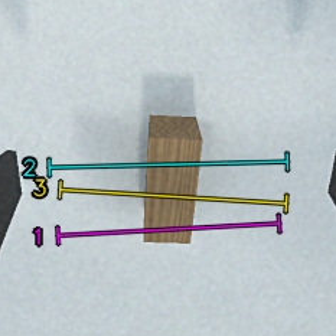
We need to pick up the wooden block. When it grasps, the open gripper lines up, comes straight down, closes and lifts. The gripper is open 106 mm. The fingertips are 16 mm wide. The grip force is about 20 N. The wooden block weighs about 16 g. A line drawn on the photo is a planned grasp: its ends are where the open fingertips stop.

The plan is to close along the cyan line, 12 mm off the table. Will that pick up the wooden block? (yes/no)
yes
